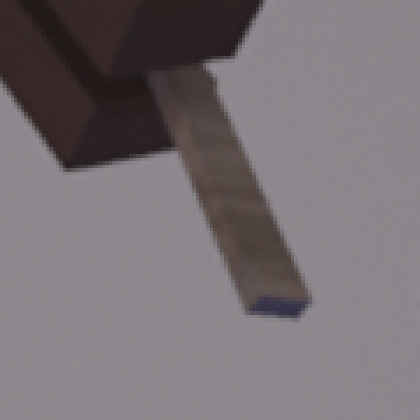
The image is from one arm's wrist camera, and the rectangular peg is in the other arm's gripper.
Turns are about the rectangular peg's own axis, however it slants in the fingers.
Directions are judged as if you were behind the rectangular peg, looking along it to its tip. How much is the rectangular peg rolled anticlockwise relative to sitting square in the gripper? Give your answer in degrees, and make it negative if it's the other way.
9
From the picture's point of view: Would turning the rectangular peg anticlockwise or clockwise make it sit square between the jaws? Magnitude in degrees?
Anticlockwise, 9°
